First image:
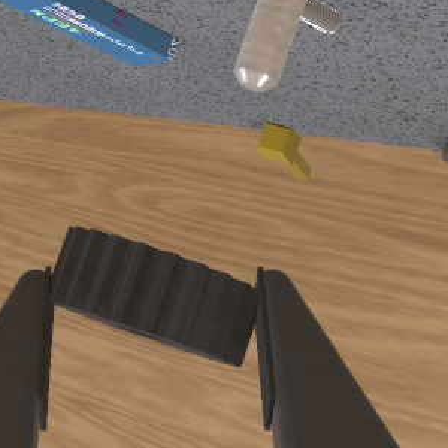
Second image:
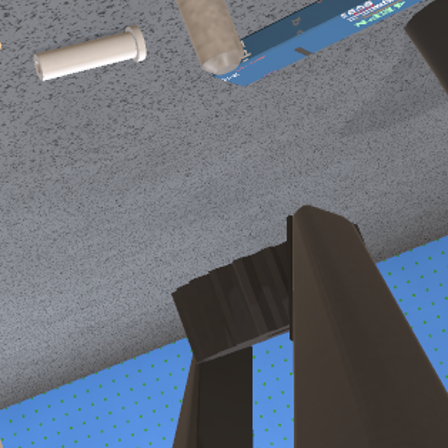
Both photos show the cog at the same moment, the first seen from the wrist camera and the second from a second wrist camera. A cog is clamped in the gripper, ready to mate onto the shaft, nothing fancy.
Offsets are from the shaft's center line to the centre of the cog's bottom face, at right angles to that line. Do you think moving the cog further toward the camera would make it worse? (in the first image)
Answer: Yes
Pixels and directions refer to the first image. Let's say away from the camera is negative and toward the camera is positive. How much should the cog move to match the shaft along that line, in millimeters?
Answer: -2.6 mm
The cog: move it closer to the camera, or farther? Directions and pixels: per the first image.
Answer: Farther
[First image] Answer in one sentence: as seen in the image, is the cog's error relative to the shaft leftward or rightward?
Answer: Its error is leftward.
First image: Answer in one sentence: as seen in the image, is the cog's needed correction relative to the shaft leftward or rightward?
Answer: Its needed correction is rightward.
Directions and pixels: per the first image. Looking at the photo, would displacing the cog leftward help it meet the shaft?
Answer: No
